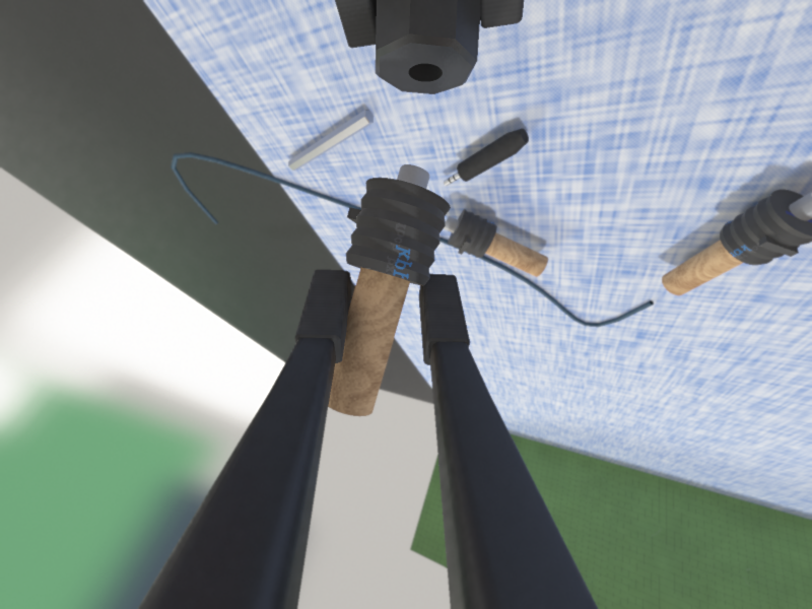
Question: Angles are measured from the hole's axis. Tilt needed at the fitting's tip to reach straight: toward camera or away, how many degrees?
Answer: Toward, 7°

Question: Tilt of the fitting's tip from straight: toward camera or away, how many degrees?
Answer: Away, 7°

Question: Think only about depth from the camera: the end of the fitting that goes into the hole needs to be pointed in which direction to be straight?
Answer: Toward the camera

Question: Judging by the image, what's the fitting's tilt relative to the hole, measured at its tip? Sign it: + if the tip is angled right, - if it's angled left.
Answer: 14°

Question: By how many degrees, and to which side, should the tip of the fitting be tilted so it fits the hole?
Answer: 14° to the left

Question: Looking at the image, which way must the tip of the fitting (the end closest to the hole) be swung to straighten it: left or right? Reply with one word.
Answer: left

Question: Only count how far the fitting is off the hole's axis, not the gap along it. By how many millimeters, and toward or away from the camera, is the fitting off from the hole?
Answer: 1.3 mm toward the camera.

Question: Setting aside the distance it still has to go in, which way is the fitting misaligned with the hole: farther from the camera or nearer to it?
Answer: Nearer

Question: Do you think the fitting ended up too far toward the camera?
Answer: Yes

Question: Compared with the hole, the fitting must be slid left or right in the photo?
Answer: Right

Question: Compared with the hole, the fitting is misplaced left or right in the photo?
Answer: Left

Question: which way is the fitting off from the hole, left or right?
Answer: left
